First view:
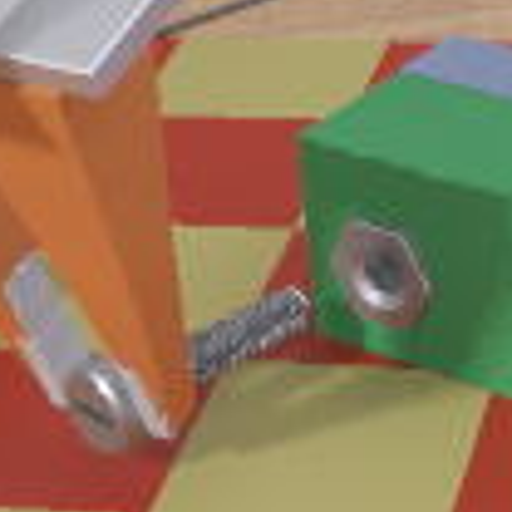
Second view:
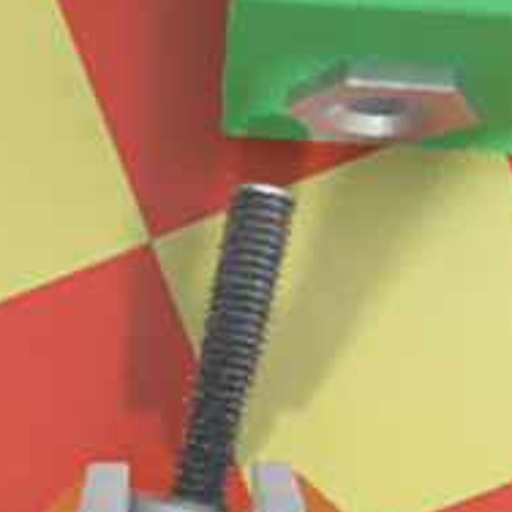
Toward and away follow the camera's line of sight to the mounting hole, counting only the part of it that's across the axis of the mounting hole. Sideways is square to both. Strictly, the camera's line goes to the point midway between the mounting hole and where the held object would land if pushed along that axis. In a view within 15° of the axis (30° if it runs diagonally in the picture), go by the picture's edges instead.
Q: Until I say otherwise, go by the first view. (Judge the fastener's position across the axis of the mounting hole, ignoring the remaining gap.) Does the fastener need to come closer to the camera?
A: Yes.
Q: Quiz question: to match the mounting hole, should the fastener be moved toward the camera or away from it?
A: Toward it
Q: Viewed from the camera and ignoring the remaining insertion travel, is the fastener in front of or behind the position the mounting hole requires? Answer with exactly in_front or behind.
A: behind
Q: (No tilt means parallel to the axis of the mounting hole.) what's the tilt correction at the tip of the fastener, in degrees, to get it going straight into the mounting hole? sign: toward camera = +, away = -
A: -6°
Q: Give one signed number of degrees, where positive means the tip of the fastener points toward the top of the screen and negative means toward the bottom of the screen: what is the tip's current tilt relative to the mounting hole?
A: -6
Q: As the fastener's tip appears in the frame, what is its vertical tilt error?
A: Tip tilted down
